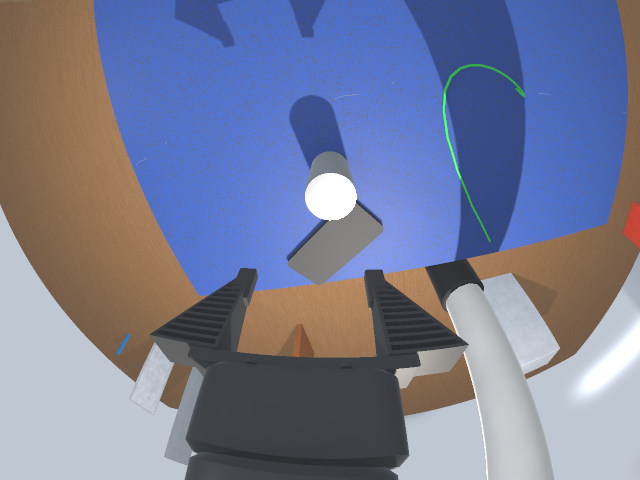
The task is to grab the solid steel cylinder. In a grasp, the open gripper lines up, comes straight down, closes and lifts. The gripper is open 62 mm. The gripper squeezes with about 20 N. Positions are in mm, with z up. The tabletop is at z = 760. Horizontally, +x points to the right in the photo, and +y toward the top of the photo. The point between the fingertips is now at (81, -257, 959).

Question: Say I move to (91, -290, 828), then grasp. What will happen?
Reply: The fingers miss it, and close on air.
